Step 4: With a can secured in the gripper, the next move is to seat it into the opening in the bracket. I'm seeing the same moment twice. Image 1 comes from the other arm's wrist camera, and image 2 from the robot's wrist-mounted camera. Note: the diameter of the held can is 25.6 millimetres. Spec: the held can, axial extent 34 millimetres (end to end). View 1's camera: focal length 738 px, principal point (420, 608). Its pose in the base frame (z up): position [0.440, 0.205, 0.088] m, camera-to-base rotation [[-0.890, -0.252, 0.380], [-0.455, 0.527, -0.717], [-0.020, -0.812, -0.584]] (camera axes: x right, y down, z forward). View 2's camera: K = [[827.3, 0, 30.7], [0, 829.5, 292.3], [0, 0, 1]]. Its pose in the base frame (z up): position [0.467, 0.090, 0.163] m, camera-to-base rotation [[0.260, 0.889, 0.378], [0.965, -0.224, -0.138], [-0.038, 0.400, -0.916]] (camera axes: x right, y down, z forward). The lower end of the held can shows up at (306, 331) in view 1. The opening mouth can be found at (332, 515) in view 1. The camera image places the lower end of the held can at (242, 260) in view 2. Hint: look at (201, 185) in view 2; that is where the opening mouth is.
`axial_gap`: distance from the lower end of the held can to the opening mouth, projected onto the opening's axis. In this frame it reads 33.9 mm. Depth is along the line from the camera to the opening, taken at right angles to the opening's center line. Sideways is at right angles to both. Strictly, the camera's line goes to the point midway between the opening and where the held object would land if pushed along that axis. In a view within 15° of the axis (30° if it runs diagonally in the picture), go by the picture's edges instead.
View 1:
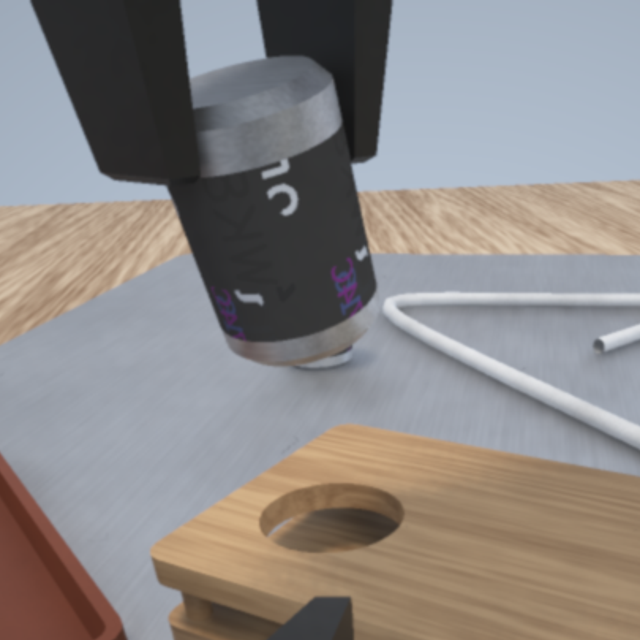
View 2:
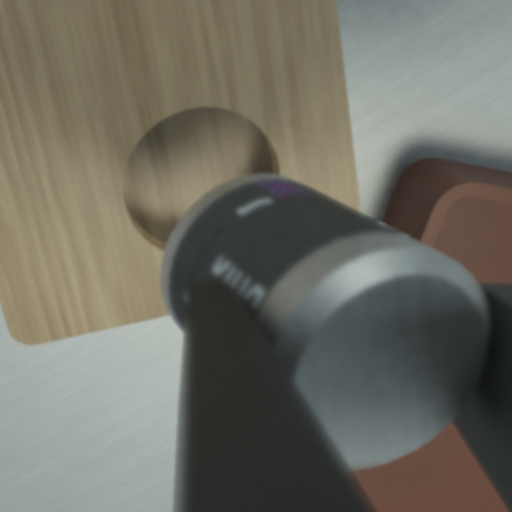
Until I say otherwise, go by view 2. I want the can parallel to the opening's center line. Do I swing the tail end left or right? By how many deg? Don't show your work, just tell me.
left, 13°
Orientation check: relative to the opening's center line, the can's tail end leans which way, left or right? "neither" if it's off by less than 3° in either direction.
right
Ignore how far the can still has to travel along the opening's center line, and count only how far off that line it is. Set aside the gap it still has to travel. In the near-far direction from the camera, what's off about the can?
It's too far from the camera.
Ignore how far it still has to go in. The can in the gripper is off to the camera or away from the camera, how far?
Away from the camera, 1.1 mm.
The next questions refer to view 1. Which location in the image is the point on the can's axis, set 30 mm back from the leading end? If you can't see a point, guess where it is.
(243, 119)
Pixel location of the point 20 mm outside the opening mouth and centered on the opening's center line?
(321, 413)
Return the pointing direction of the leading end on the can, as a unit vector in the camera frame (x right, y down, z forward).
[0.17, 0.67, 0.73]
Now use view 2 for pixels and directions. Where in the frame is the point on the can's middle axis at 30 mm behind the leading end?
(366, 355)
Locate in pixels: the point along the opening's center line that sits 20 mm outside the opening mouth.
(220, 222)
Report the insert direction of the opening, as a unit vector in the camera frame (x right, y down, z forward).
[0.04, -0.40, 0.92]
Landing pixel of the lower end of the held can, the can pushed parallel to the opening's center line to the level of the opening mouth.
(205, 190)
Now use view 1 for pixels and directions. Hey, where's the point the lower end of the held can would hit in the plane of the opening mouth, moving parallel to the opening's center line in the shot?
(326, 515)
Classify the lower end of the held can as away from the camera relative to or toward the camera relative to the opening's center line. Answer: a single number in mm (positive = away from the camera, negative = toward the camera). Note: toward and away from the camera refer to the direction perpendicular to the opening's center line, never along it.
0.2
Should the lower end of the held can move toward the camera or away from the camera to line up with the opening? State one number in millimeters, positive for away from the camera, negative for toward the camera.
-0.2
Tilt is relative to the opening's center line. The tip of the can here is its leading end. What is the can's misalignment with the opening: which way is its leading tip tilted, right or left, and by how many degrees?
Right, 10 degrees
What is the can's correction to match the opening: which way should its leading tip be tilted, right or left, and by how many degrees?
Left, 10 degrees
